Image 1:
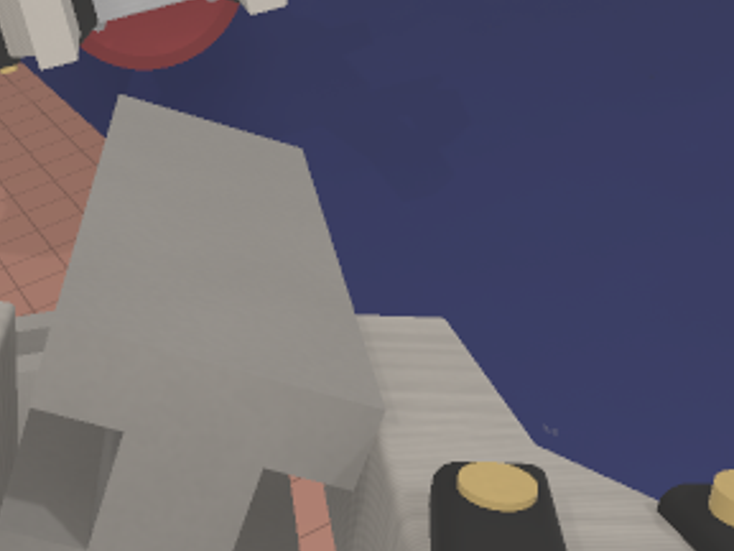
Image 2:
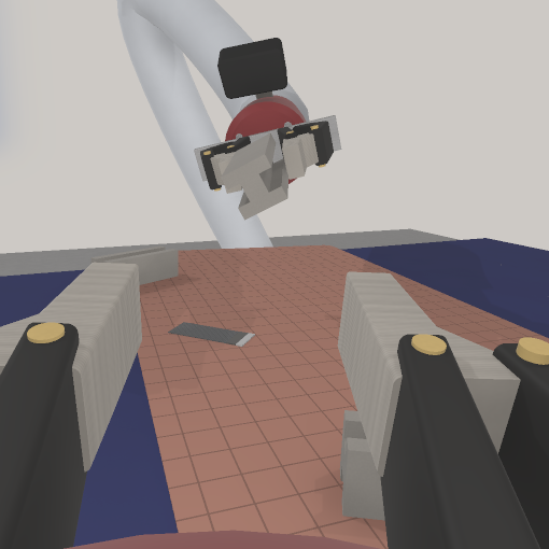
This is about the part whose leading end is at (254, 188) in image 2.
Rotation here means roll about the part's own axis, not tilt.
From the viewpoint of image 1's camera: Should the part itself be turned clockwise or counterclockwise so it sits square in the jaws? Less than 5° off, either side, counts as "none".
counterclockwise
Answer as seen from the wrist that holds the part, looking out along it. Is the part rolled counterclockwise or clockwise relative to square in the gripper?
clockwise
